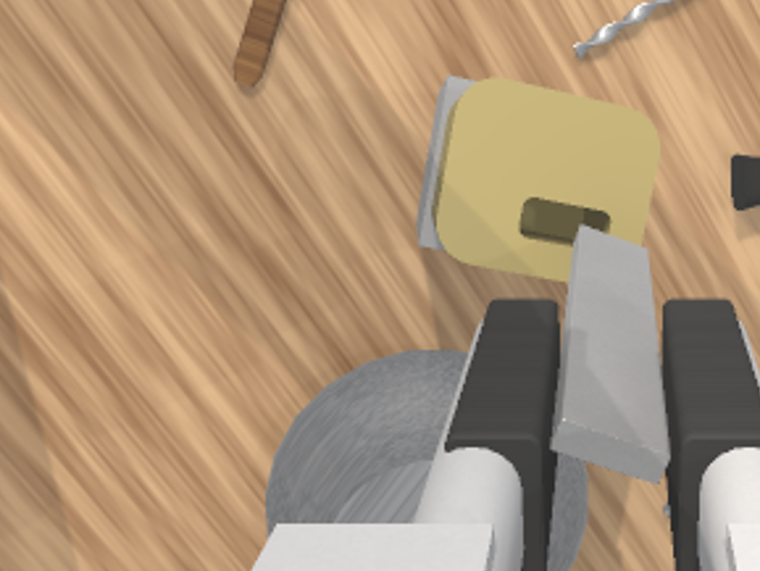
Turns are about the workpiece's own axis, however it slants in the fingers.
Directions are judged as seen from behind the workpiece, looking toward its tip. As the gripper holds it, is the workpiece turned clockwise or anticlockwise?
Clockwise
